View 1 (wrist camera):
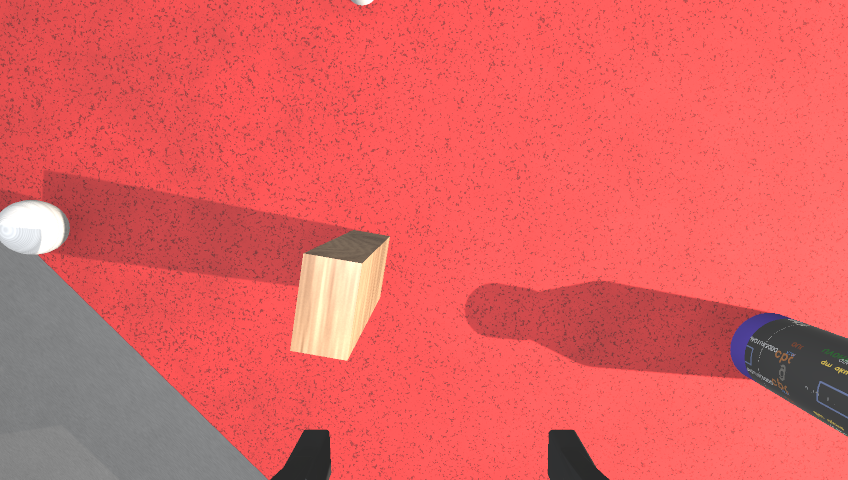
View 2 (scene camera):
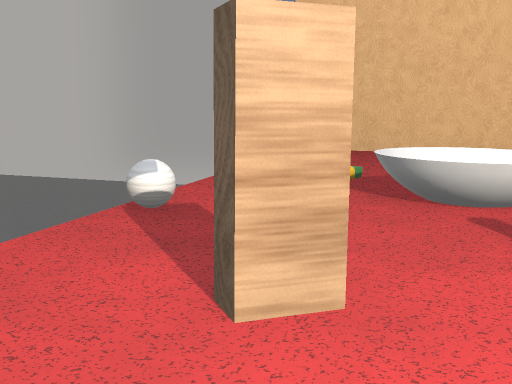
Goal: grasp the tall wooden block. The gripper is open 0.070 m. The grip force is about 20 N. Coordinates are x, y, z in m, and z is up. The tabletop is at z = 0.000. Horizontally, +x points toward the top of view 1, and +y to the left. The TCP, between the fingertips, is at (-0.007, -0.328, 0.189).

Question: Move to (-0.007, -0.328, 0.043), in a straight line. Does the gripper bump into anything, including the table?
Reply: Yes.

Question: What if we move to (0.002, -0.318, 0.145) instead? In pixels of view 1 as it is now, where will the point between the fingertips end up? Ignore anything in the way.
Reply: (416, 368)
